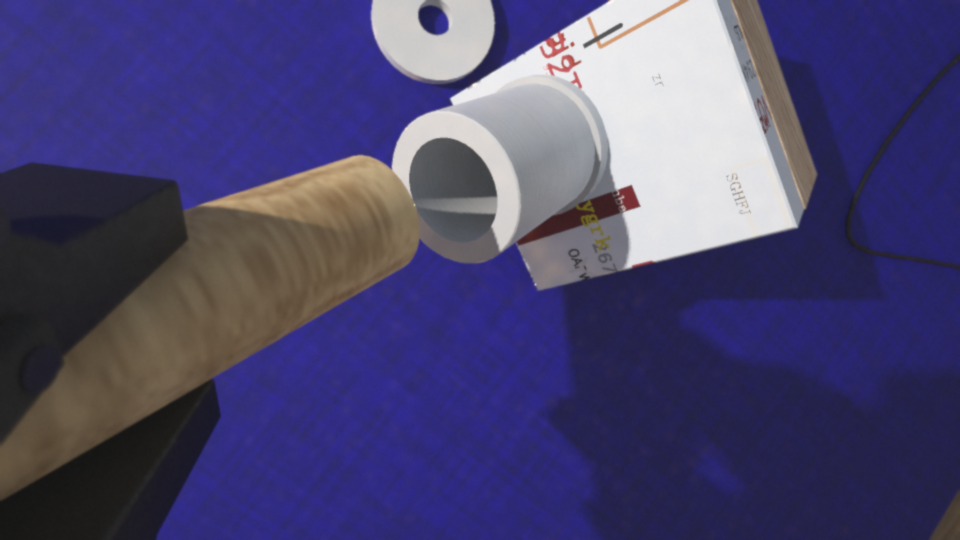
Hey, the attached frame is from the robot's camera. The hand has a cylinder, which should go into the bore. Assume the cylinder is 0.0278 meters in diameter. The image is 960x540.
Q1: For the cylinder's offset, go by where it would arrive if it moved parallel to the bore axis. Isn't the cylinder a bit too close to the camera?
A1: No
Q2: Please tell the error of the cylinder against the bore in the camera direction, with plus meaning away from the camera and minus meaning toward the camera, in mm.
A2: +4.3 mm
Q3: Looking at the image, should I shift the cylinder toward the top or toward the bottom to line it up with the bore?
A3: Shift it toward the bottom of the image.
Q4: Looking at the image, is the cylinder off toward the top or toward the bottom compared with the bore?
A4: It's off toward the top of the image.
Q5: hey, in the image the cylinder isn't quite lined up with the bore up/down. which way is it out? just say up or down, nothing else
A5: up
